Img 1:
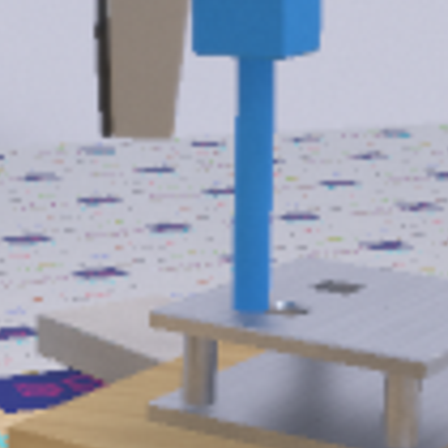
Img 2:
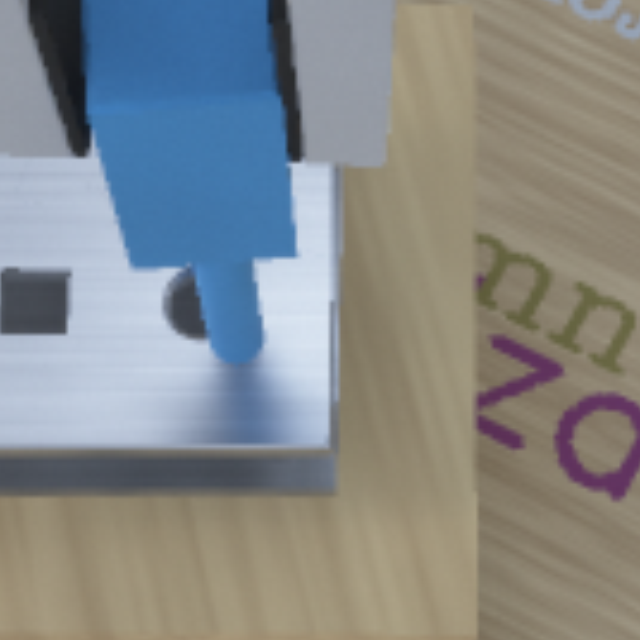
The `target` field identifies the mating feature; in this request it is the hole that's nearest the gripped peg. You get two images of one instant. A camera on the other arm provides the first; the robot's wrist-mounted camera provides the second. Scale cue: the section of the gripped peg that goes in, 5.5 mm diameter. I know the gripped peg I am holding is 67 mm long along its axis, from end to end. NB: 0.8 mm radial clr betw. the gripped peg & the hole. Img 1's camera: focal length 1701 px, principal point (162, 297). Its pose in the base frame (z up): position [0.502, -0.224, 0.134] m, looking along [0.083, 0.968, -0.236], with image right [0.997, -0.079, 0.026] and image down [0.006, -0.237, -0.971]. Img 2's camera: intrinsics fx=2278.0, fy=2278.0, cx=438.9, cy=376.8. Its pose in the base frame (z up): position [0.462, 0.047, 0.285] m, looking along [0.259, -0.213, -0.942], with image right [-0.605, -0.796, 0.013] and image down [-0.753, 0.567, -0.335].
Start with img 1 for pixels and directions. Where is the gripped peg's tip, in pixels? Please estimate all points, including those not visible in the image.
(250, 307)

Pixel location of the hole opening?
(285, 308)

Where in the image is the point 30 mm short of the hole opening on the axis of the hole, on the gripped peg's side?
(294, 100)

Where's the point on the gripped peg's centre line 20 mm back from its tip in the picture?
(253, 169)

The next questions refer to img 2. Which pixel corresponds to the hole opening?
(203, 301)

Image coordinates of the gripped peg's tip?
(236, 338)

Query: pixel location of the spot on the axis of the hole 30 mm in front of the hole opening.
(174, 175)

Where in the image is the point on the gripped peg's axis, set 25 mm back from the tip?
(219, 241)

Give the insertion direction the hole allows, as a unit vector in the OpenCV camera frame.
[-0.01, 0.33, 0.94]

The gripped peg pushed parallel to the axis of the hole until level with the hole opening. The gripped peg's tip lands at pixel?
(237, 338)

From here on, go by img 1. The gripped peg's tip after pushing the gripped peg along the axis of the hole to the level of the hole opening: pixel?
(250, 308)

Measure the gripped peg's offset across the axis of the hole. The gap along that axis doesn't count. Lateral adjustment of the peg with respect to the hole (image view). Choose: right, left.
Right

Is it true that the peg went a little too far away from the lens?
No

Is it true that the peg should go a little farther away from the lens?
Yes

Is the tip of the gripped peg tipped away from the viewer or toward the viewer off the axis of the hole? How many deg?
0.1° away

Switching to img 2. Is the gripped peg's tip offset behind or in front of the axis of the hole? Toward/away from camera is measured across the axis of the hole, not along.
In front

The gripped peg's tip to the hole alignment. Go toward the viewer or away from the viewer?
Away
